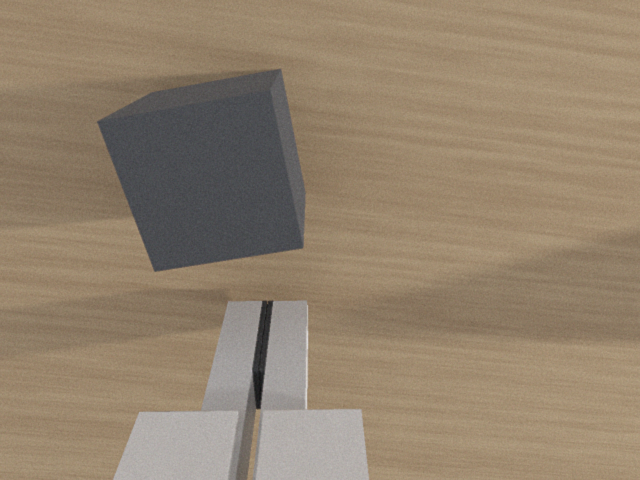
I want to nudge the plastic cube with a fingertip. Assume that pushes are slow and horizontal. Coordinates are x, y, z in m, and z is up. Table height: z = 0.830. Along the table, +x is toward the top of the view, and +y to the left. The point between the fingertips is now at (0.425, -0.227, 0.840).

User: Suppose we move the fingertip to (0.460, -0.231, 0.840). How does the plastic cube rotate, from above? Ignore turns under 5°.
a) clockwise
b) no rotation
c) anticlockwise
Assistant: c

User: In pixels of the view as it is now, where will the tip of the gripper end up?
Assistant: (281, 199)

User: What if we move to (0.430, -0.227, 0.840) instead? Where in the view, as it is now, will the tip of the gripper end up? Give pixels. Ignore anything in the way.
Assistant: (268, 303)

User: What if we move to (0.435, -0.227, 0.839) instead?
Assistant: (267, 288)

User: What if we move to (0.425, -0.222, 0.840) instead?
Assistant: (251, 318)
